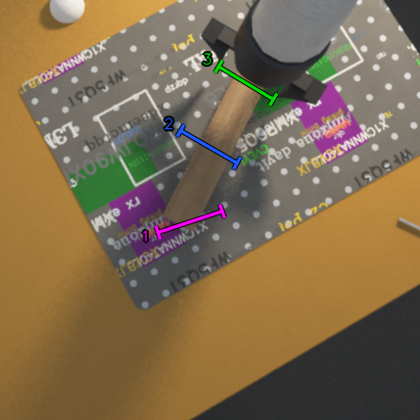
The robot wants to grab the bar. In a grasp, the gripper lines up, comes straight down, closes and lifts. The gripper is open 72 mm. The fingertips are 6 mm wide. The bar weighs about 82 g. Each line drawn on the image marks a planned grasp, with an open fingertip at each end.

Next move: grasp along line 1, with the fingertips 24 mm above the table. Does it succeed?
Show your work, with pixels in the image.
Open fingertips: [158, 232] and [222, 211]
Way in: clear.
Between the pads: nothing. They close 2 mm short of it.
Answer: No
